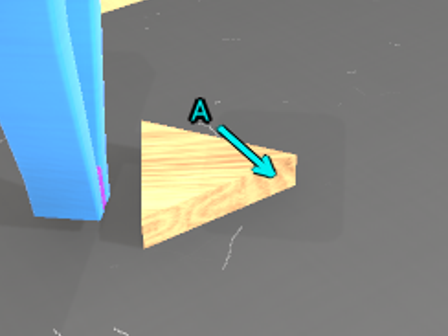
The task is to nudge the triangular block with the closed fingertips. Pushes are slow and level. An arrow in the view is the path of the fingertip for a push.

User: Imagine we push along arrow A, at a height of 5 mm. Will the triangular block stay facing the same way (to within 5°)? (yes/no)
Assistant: no
